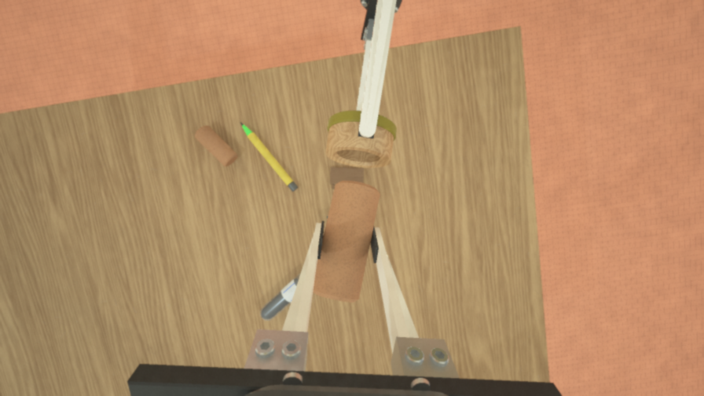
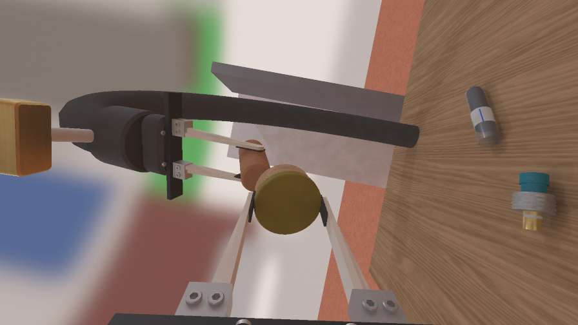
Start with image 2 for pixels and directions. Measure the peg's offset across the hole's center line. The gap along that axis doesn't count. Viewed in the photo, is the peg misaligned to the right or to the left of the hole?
Left
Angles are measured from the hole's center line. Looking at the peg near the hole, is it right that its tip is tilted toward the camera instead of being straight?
No
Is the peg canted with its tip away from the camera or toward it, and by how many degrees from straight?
Tip away from the camera, 5.2°
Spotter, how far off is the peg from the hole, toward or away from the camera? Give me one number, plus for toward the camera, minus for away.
+4.4 mm
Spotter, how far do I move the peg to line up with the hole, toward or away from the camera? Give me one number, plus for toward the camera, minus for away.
-4.4 mm
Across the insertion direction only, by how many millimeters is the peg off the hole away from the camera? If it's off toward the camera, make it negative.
-4.4 mm
